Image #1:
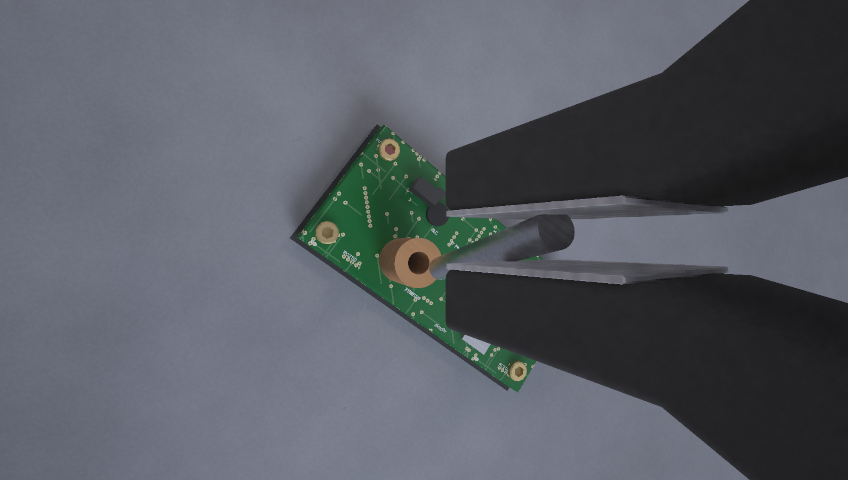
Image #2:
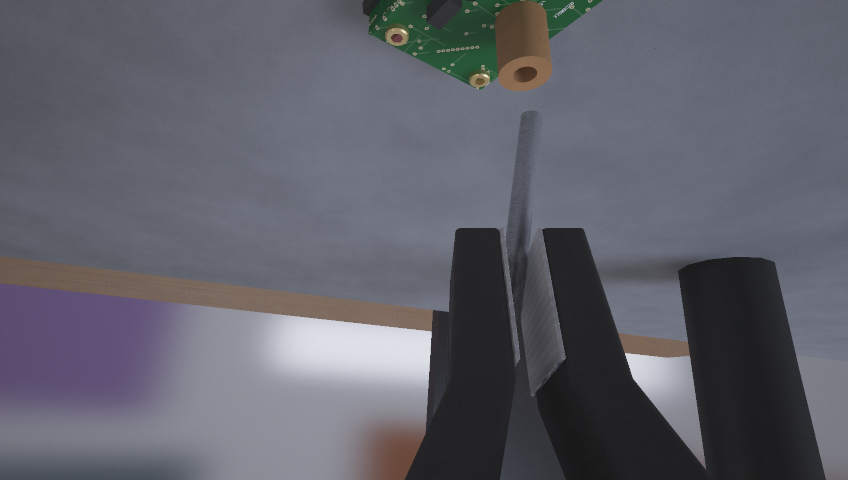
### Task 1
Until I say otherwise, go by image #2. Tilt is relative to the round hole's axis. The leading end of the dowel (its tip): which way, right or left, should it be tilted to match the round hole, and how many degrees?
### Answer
Left, 10°

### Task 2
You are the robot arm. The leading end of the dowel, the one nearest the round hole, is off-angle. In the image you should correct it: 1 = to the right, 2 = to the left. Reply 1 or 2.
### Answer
2

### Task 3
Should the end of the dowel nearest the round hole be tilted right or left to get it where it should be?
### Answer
left

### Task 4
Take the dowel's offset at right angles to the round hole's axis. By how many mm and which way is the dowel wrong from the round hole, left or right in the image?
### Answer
0.9 mm right

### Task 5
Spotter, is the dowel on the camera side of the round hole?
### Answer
Yes
